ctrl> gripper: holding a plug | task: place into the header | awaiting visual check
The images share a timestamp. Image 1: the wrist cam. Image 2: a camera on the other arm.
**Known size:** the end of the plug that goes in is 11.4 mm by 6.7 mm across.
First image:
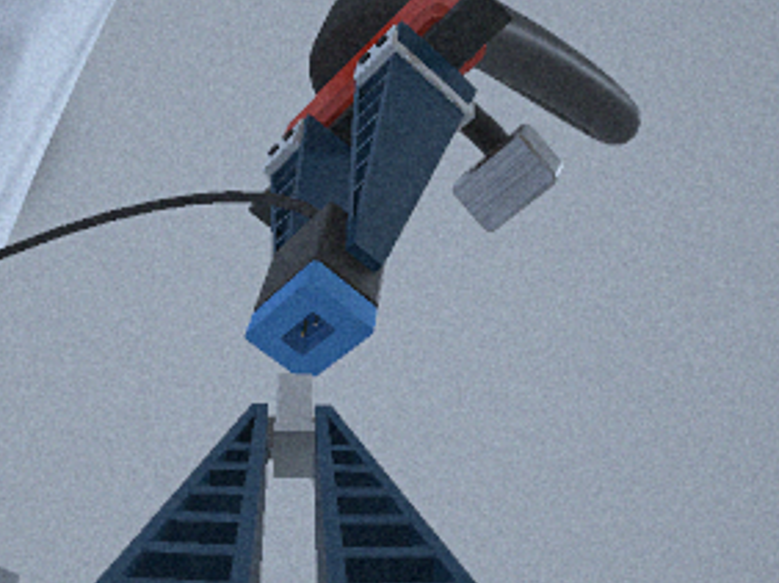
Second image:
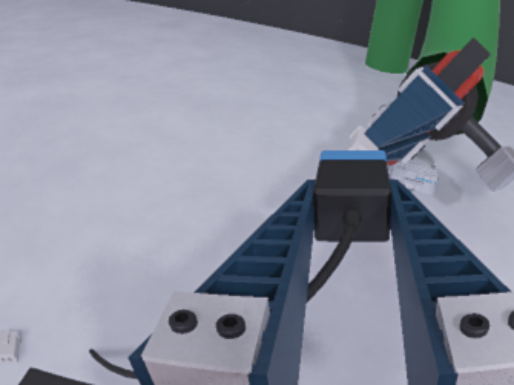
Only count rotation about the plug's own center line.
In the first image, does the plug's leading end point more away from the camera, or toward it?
away
